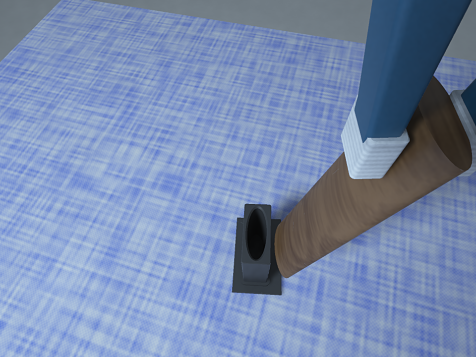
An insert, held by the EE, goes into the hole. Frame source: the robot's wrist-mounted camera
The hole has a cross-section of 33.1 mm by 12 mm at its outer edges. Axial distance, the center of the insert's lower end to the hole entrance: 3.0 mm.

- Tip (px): (284, 249)
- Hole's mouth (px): (256, 232)
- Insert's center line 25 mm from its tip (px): (300, 235)
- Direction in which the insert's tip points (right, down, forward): [-0.20, 0.48, 0.86]
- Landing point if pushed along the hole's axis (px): (283, 251)
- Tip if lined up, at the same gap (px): (257, 230)

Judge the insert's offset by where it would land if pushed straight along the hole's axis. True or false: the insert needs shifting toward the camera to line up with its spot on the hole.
False

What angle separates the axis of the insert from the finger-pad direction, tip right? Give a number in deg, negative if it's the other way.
-13

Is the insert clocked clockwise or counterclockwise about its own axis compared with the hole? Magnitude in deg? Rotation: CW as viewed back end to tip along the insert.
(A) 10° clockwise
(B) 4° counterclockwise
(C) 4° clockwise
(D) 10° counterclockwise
B

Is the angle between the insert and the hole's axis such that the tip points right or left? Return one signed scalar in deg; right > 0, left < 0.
-13

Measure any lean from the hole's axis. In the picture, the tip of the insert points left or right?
left
